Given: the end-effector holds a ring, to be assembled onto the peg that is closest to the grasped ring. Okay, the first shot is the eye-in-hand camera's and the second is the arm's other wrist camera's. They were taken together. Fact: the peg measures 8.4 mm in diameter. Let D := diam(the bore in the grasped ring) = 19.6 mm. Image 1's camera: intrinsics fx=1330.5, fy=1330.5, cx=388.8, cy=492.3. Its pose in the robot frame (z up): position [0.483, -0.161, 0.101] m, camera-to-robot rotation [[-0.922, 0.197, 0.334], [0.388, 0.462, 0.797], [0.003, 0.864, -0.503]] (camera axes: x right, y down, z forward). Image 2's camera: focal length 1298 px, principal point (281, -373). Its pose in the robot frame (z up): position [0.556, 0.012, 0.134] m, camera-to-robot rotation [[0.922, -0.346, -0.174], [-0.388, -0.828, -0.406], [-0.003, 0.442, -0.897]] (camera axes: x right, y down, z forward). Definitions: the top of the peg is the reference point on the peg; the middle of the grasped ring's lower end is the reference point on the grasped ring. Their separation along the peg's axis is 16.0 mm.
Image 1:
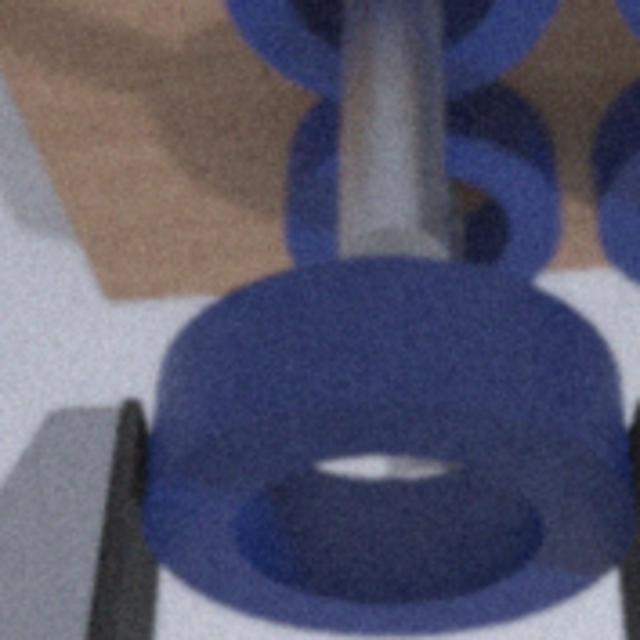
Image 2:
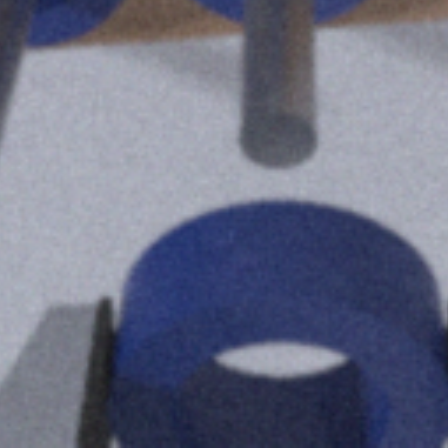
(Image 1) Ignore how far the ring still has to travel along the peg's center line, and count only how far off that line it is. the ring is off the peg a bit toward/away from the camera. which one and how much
toward, 5 mm

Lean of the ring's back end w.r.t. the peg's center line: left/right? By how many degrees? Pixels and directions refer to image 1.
0°

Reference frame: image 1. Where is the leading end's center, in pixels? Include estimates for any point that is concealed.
(389, 403)

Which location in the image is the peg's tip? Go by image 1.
(393, 264)

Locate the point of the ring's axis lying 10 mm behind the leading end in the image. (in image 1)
(389, 534)

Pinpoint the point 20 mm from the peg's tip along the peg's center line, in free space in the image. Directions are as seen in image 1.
(394, 491)

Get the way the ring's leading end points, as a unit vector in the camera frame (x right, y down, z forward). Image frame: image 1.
[0.00, -0.86, 0.50]

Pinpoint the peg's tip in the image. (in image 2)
(278, 141)

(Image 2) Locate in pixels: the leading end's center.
(280, 309)

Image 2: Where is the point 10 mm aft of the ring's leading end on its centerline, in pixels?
(280, 412)

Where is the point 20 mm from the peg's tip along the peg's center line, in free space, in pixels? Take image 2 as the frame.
(276, 315)

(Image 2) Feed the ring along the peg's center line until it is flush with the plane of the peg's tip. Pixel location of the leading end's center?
(281, 173)

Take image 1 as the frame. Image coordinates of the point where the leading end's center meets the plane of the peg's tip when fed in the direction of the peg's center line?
(388, 221)
